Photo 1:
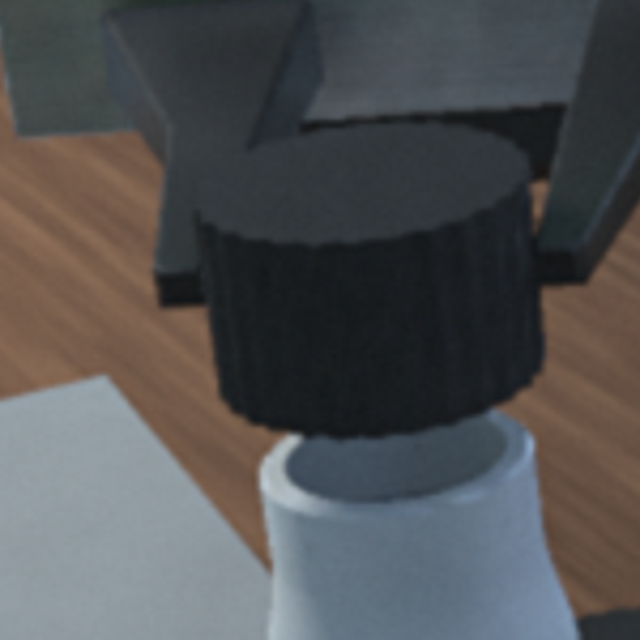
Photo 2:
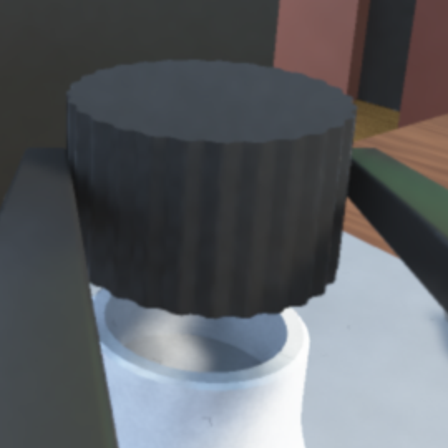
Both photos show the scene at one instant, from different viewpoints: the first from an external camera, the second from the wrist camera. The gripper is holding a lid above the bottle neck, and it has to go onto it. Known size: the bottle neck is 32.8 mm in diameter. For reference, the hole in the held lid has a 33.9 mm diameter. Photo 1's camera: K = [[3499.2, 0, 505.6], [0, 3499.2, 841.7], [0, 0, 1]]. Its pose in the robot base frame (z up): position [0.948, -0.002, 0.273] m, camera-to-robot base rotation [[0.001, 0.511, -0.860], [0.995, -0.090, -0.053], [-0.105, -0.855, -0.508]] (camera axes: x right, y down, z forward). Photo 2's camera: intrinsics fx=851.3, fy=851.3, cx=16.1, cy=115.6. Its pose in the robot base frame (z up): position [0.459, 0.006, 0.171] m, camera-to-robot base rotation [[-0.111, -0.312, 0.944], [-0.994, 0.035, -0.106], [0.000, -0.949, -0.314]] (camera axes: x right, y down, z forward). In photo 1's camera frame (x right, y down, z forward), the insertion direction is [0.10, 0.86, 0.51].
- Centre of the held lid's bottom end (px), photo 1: x=382, y=370
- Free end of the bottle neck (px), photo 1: x=395, y=454
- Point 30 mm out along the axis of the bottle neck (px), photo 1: x=363, y=215
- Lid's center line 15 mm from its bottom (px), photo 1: x=368, y=250
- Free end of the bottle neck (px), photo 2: x=194, y=319
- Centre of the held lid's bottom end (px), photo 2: x=197, y=247
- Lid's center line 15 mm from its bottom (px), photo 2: x=203, y=152
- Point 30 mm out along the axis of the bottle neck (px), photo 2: x=208, y=129
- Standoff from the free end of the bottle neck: 11.2 mm
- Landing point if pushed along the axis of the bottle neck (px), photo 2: x=192, y=315
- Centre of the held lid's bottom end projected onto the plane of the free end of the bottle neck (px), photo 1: x=393, y=458
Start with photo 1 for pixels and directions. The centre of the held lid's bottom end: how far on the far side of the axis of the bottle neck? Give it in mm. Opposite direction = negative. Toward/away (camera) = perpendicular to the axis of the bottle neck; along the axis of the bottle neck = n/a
-1.1
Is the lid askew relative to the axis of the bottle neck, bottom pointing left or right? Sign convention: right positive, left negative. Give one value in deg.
-1
